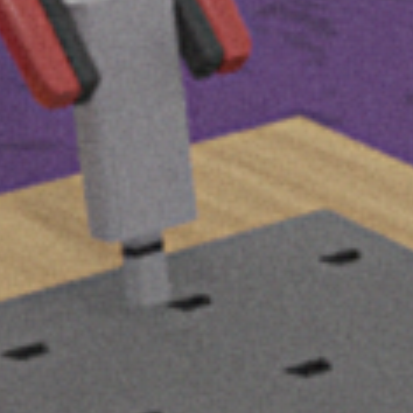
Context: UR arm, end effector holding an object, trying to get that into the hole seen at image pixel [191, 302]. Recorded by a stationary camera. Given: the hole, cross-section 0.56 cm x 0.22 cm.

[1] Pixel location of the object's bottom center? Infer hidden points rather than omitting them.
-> (152, 301)
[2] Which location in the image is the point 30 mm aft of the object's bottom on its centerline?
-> (118, 21)
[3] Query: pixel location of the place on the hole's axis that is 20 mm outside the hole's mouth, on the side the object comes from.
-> (213, 128)
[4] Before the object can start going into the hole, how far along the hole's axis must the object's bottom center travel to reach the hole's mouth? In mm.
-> 2.1 mm
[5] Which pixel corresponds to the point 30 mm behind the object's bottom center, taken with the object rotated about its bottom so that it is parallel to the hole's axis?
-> (184, 31)
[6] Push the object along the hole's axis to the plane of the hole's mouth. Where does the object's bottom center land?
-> (150, 319)
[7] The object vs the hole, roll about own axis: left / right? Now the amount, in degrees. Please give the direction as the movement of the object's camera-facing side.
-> Can't tell exactly from this view: somewhere between 32.0° left and 1.0° right. A closer look or another angle would help.
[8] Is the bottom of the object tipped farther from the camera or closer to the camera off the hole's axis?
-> closer
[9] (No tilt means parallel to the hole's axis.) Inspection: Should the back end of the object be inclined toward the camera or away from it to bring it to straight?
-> The back end should be inclined 6.3° toward the camera.
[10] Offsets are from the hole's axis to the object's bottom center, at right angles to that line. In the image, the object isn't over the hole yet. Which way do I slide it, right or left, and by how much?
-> Right, 3.9 mm
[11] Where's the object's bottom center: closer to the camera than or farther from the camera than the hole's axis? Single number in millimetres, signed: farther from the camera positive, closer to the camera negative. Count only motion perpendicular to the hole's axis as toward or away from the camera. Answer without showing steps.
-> -5.3
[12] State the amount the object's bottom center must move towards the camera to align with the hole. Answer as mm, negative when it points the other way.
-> -5.3
